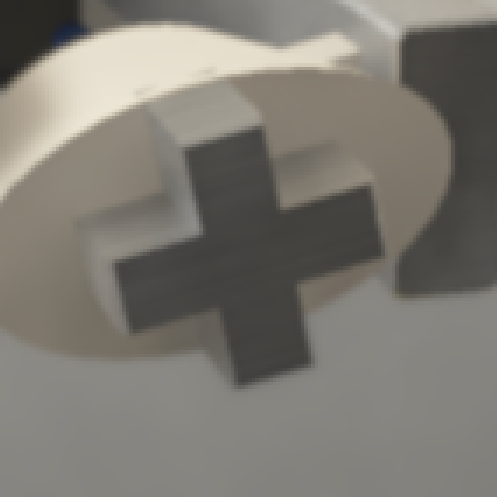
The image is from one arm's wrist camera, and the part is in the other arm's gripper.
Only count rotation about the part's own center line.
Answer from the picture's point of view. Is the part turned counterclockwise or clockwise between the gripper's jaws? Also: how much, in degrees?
Counterclockwise, 11 deg
